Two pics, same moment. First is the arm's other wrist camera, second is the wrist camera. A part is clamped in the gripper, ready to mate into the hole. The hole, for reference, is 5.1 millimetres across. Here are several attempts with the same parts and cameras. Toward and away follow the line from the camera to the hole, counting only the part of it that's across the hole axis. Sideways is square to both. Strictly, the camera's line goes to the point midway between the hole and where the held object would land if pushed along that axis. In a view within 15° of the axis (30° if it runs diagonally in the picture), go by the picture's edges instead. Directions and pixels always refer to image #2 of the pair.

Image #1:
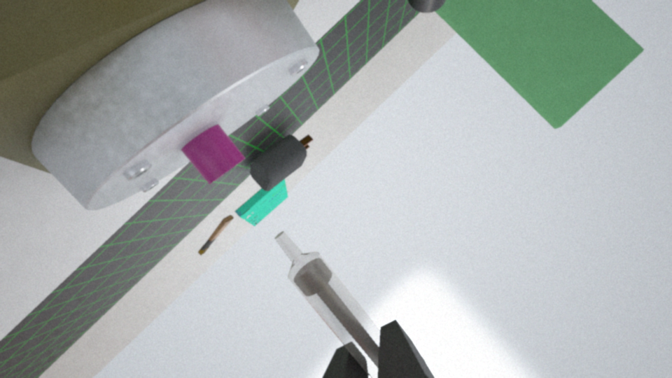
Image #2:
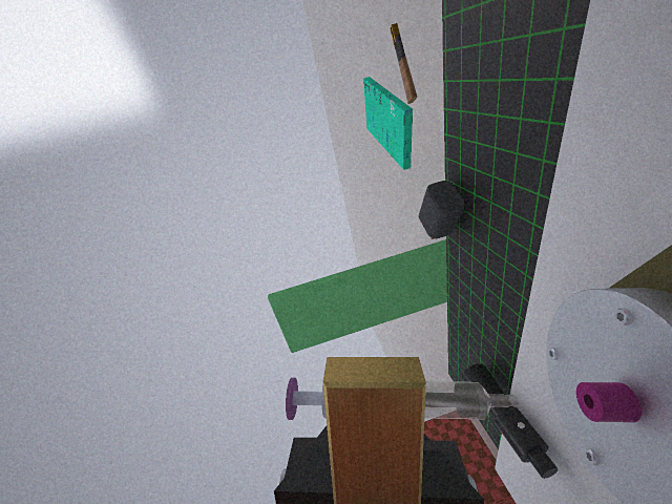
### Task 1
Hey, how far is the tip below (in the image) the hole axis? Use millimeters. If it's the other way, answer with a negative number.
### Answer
0.0
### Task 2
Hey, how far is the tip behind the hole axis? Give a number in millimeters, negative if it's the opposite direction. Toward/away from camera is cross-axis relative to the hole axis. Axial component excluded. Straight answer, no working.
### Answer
0.0
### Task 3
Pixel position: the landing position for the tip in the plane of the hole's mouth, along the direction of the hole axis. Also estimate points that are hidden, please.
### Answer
(588, 401)
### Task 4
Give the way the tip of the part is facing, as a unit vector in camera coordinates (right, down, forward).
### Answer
[1.00, -0.03, -0.09]

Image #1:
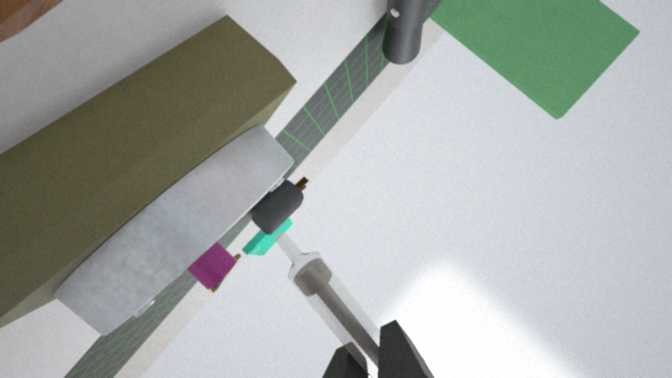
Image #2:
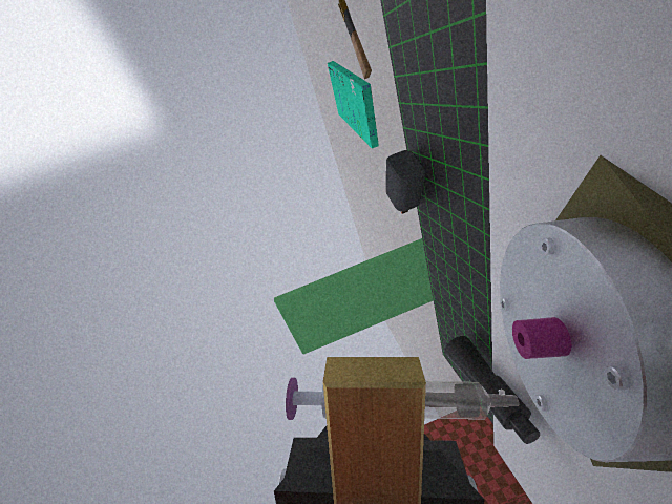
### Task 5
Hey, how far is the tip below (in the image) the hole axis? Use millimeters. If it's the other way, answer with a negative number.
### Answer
20.9
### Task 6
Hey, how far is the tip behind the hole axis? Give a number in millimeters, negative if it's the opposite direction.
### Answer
17.3
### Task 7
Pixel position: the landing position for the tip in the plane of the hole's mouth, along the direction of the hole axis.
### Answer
(519, 400)
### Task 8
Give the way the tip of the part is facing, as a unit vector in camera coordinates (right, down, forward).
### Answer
[1.00, -0.03, -0.09]

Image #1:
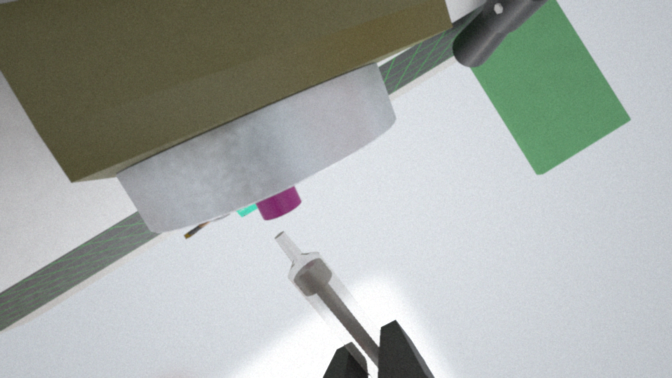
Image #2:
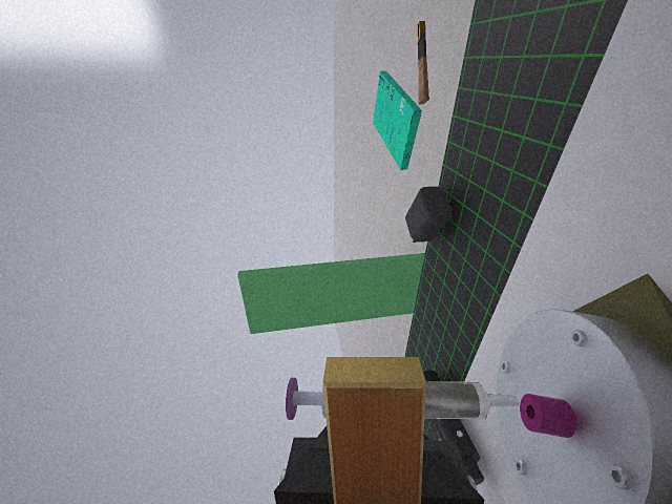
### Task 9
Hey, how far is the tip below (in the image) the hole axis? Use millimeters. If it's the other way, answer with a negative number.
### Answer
-3.2
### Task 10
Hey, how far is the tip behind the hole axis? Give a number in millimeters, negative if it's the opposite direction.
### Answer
-3.5
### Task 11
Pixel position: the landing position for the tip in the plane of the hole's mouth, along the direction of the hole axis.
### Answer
(535, 404)
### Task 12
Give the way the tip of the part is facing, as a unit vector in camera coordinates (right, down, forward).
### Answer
[1.00, -0.03, -0.09]

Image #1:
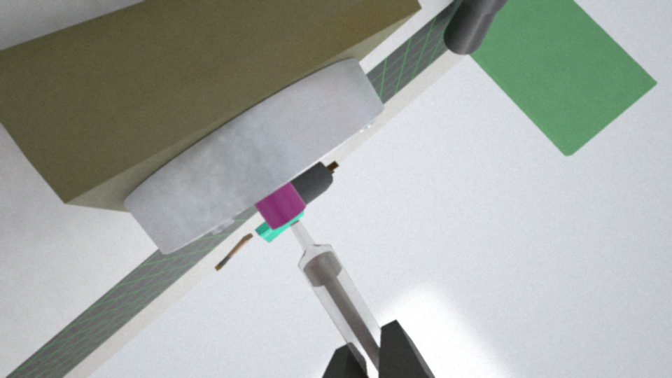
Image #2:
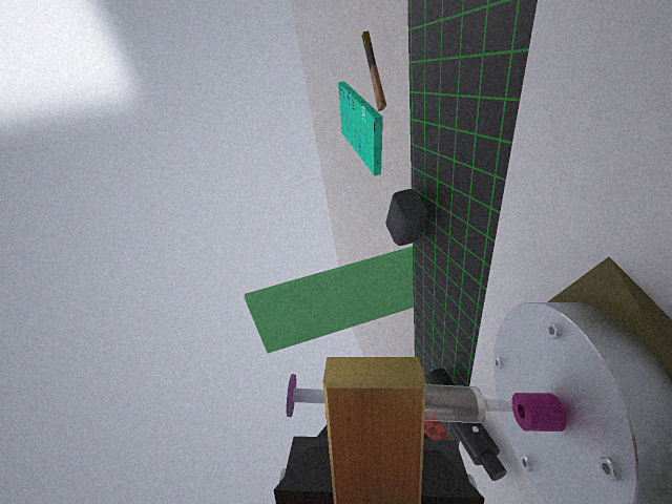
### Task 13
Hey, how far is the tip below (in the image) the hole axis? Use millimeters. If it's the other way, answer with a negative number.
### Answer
-1.7
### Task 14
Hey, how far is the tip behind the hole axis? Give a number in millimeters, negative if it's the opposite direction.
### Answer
1.2
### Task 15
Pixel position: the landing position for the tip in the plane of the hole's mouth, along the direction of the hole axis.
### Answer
(518, 406)
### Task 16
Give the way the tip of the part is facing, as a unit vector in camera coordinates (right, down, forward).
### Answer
[1.00, 0.05, -0.01]

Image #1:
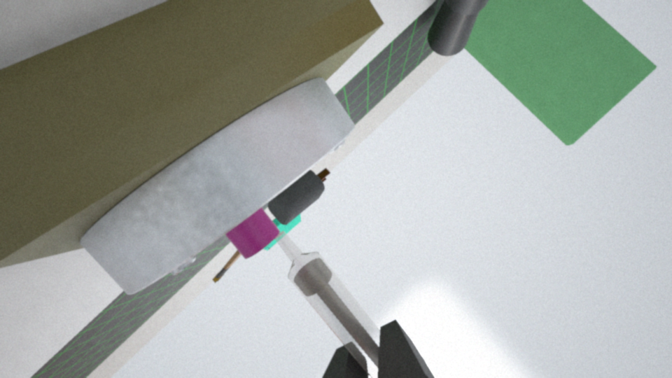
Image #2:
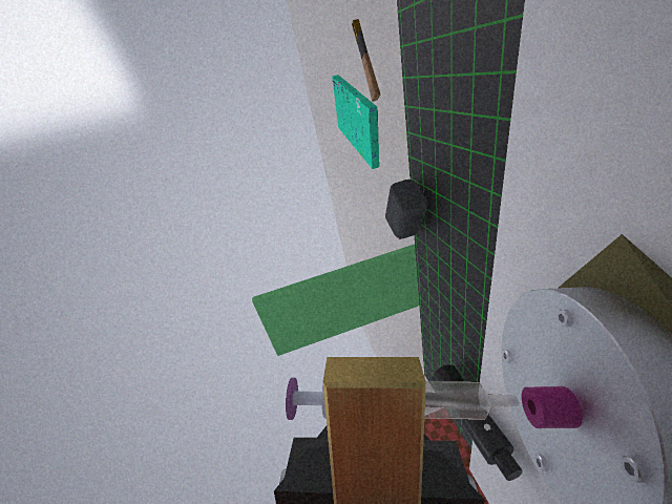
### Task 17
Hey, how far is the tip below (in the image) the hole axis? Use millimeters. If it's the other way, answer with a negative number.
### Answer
-2.3
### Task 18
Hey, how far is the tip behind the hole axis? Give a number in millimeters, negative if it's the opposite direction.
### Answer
6.7
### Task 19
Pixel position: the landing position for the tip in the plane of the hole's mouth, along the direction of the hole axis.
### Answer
(521, 400)
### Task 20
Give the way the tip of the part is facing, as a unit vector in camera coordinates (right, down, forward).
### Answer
[1.00, -0.03, -0.09]

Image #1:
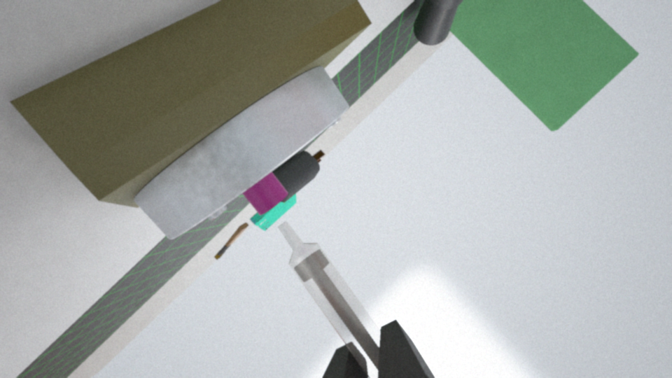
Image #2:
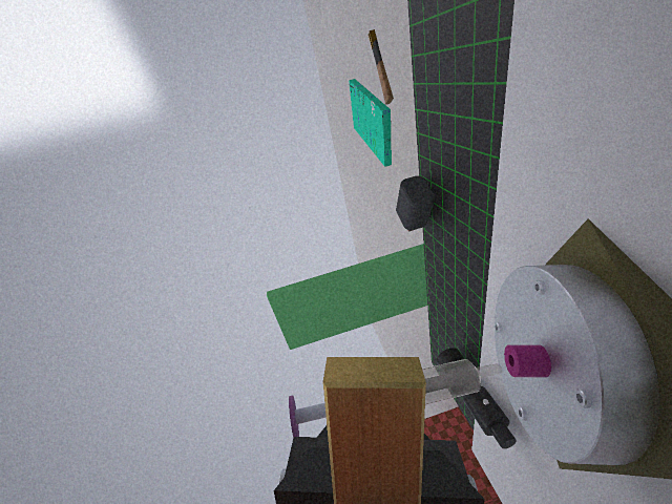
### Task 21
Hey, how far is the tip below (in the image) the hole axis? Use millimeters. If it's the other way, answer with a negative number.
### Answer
3.1
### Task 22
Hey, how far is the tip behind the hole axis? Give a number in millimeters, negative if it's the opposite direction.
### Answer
-4.1
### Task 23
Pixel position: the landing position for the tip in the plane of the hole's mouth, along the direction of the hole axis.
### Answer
(517, 368)
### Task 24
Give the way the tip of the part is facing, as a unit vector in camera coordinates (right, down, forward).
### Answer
[0.98, -0.17, 0.13]
